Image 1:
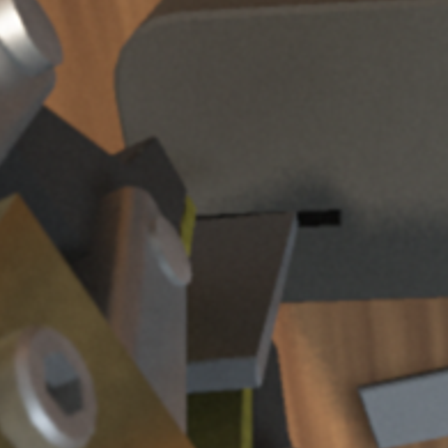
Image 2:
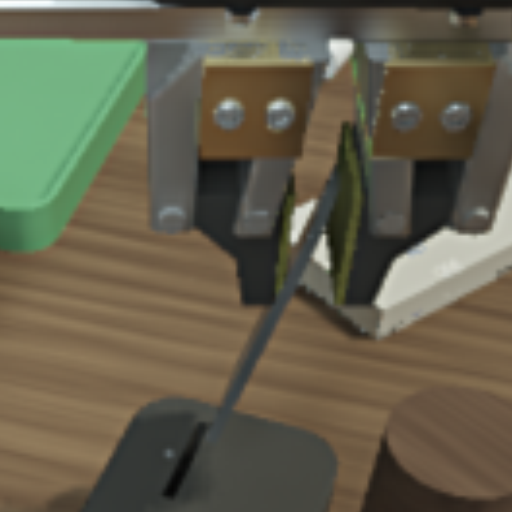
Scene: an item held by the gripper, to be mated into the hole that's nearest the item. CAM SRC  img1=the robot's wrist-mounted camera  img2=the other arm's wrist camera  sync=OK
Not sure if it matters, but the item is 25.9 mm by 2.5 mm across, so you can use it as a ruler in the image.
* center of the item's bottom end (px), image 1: (209, 227)
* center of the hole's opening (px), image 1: (261, 220)
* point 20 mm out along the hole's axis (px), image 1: (252, 284)
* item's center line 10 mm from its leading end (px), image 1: (198, 242)
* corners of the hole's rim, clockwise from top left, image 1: (182, 215), (340, 209), (341, 225), (184, 232)
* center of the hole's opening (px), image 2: (186, 459)
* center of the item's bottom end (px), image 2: (225, 404)
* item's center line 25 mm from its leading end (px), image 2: (264, 325)
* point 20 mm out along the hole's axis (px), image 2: (190, 394)
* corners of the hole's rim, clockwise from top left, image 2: (198, 421), (210, 424), (173, 499), (160, 496)
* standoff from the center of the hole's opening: 1.4 cm
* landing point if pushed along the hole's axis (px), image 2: (220, 449)
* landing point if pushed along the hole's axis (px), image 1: (220, 186)
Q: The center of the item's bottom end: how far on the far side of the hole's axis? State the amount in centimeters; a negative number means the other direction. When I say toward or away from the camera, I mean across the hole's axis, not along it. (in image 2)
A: 0.4
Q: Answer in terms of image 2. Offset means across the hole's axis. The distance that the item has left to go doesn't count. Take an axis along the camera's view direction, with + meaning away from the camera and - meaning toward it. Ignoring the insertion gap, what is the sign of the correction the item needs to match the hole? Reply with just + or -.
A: -
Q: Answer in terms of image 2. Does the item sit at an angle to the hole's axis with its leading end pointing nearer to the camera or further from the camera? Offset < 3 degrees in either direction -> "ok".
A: further
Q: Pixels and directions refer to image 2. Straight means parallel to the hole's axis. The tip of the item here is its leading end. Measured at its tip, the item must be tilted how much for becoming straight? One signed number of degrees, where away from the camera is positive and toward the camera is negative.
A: -4°
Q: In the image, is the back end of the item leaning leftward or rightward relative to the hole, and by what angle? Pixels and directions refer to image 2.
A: Rightward, 15°
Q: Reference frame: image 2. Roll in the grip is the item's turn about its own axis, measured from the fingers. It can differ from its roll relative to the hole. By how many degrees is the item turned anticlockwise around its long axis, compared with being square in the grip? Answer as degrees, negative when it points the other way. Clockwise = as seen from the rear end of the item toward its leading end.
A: -18
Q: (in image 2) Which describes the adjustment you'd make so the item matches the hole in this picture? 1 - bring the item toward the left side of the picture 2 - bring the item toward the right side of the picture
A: 1
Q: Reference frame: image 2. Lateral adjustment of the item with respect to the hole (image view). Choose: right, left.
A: Left
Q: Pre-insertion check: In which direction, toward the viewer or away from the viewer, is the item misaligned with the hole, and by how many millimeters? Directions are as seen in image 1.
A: Toward the viewer, 5 mm
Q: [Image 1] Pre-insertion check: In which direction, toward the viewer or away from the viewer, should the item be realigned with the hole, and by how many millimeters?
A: Away from the viewer, 5 mm
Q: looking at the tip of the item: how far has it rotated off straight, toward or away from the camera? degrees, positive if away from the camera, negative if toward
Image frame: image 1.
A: +15°
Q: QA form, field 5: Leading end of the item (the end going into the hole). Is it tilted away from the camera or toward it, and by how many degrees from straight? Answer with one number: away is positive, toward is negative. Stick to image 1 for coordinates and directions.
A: 15°
